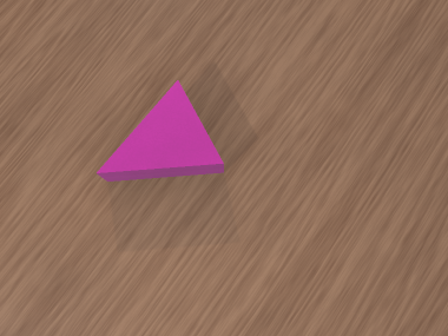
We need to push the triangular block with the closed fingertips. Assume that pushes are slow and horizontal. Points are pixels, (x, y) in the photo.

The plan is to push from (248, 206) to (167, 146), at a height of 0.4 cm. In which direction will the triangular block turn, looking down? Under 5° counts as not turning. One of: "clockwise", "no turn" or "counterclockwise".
counterclockwise
